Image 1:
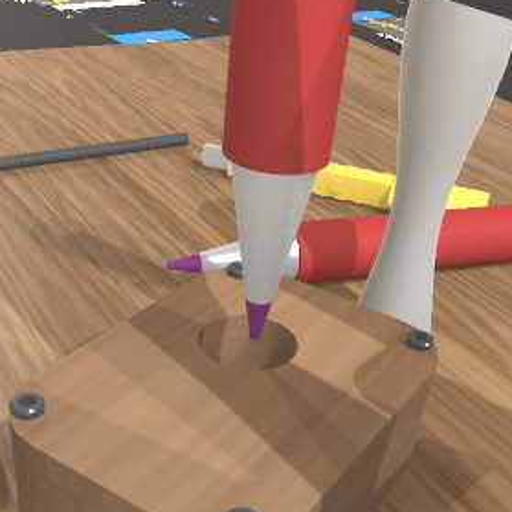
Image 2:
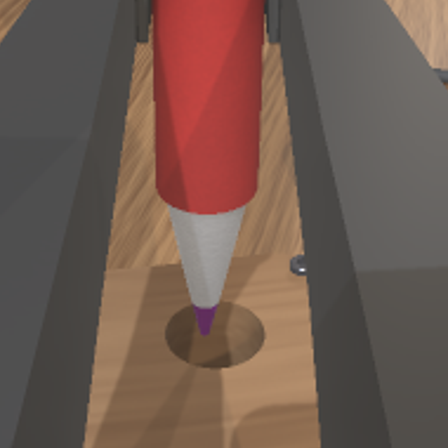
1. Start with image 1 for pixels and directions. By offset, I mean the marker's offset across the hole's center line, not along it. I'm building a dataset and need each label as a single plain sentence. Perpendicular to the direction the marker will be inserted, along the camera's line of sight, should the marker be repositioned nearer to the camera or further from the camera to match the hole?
It should be repositioned further from the camera.
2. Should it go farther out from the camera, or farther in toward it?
Farther out from the camera, 3 mm.
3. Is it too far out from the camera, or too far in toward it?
Too far in toward the camera, 3 mm.
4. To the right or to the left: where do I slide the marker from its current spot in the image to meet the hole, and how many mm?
To the left, 1 mm
